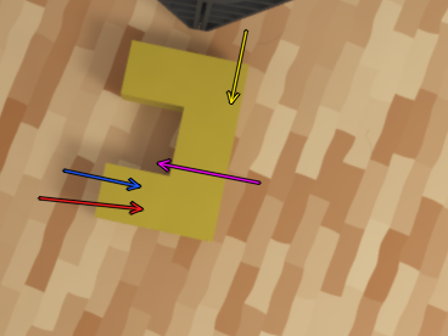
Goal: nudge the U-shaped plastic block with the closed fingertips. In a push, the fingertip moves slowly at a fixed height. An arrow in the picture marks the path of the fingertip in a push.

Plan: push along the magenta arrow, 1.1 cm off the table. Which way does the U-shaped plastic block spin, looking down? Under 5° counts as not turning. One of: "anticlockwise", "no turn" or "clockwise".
clockwise
